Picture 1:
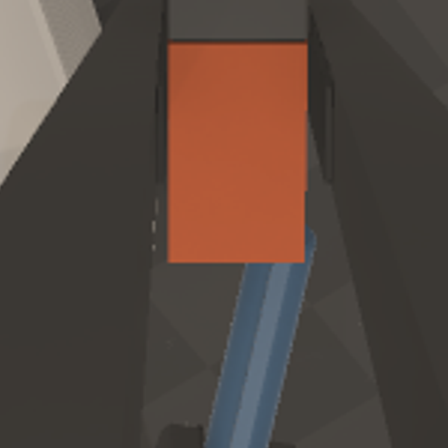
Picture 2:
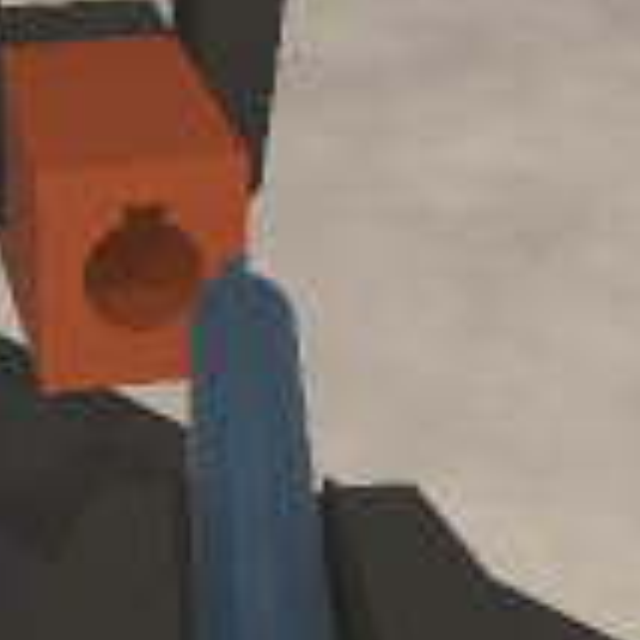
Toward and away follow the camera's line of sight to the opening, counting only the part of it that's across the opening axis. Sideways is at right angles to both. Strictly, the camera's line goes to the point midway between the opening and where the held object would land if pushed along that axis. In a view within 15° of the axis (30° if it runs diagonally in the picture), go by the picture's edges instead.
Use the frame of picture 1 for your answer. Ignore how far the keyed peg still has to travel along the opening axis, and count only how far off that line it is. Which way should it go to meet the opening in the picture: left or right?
Left
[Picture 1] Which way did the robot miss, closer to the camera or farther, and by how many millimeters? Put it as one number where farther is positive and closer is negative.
+3 mm
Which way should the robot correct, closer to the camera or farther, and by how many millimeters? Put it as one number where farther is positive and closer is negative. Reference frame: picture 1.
-3 mm
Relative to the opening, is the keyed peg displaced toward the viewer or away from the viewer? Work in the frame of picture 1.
Away from the viewer
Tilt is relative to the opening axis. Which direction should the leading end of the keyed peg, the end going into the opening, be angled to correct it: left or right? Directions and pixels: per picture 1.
left
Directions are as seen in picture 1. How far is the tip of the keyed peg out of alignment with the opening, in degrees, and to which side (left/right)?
11 degrees, right
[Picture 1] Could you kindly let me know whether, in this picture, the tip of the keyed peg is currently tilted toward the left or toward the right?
The tip is tilted toward the right.
